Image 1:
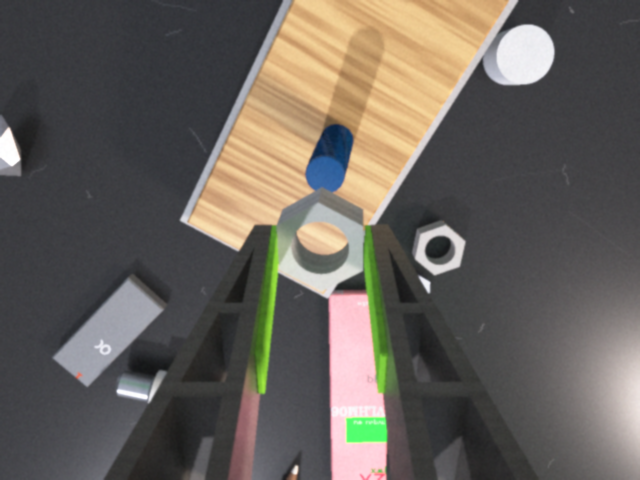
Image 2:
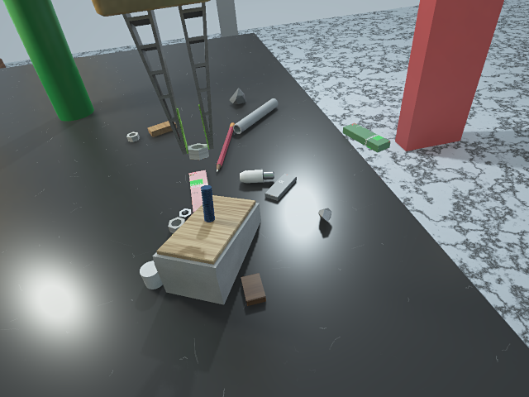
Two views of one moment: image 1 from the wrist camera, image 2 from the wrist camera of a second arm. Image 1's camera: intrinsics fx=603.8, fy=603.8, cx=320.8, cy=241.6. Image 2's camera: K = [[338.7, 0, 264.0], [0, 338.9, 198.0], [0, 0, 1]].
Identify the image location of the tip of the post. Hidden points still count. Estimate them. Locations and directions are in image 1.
(324, 175)
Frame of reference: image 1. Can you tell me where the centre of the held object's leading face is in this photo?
(323, 230)
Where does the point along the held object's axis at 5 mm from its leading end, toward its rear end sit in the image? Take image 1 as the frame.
(321, 240)
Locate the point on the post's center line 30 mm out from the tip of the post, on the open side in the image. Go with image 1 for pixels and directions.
(308, 222)
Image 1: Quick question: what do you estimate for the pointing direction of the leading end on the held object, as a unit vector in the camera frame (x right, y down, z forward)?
[0.08, -0.43, 0.90]
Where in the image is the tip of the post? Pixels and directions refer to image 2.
(206, 187)
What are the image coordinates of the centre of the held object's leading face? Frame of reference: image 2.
(199, 156)
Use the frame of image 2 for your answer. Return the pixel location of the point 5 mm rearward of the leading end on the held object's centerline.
(198, 150)
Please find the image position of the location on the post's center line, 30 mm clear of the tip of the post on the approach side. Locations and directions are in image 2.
(202, 154)
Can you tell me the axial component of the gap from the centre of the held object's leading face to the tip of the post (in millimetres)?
27.8 mm
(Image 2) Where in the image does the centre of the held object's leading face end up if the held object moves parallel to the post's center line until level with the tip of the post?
(202, 186)
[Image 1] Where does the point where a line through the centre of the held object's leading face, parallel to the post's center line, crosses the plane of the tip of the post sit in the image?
(335, 185)
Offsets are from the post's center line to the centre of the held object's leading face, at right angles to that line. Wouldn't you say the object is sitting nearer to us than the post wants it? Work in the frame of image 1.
No
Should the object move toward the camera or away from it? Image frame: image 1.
toward
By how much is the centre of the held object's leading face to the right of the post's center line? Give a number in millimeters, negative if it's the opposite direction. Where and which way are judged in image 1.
3.3
